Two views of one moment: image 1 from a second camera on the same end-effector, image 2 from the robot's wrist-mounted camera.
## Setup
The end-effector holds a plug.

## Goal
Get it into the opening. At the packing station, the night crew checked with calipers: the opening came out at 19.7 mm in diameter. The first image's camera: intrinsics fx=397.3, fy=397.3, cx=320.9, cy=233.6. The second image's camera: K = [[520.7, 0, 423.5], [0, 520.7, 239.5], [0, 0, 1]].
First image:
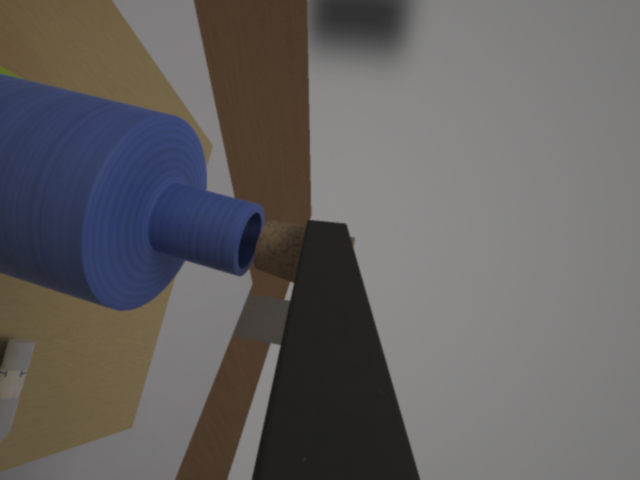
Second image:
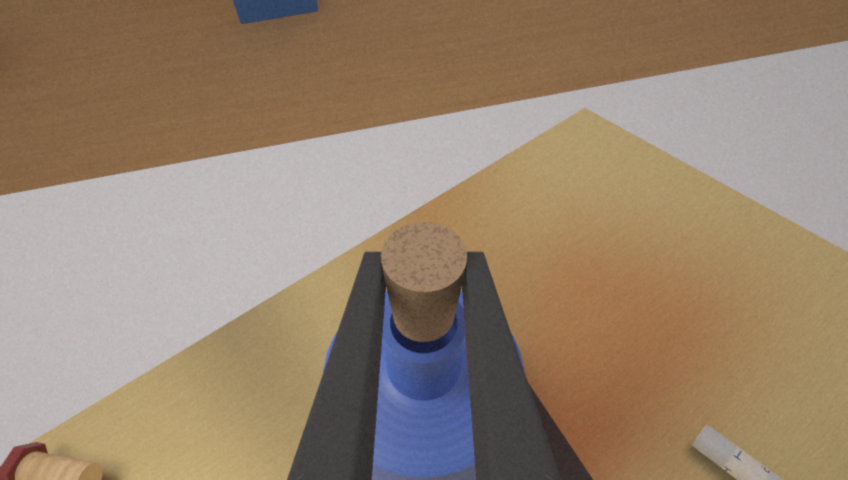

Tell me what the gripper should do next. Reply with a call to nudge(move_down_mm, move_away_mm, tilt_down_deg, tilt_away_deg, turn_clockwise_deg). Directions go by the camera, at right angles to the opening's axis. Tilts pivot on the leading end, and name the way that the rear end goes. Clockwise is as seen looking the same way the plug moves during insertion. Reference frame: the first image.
nudge(-0.1, 0.0, 0, 0, 0)
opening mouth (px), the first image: (250, 240)
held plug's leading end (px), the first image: (264, 244)
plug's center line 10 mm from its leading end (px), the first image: (292, 252)
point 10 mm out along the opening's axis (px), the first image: (278, 248)
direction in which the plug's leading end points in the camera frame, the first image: [-0.96, -0.26, 0.14]
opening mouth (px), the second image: (423, 322)
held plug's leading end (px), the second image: (423, 313)
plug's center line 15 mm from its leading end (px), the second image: (423, 285)
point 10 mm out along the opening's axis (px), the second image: (423, 304)
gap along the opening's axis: 5 mm
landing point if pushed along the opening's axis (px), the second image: (423, 322)
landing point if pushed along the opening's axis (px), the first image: (250, 240)
